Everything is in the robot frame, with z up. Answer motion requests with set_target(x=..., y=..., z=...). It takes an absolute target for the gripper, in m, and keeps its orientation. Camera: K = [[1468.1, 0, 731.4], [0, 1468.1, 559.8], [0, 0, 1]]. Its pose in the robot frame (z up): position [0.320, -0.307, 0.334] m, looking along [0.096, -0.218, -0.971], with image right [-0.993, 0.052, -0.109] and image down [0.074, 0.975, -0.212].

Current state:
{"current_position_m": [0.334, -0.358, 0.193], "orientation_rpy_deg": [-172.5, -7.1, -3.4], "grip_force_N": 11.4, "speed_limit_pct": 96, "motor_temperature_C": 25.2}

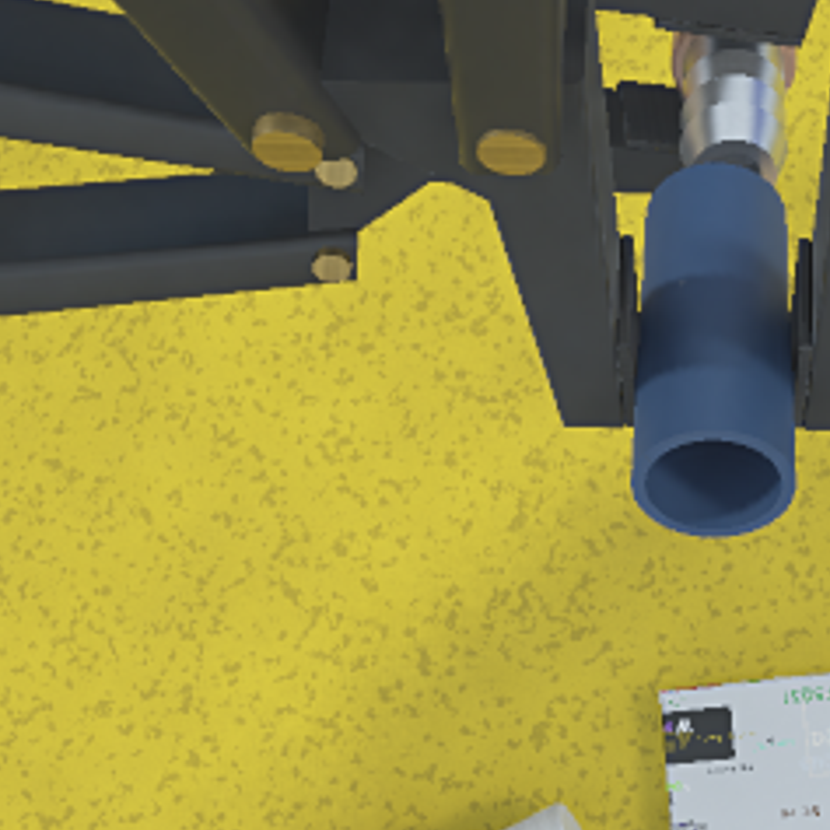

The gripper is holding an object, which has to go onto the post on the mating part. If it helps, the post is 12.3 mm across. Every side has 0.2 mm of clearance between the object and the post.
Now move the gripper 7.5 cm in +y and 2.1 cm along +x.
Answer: set_target(x=0.355, y=-0.283, z=0.193)

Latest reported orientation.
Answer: [-172.5, -7.1, -3.4]
